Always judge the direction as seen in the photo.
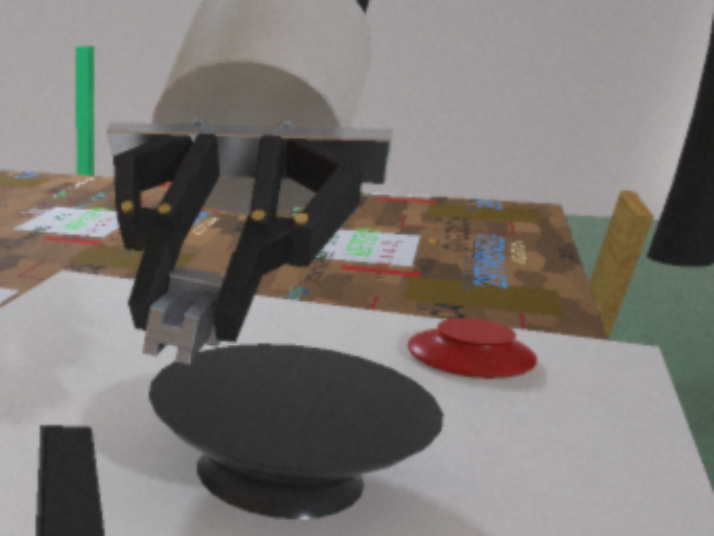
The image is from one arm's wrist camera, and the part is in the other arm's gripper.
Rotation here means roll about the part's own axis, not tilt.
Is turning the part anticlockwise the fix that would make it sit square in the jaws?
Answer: yes
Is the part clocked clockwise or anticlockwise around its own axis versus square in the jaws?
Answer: clockwise
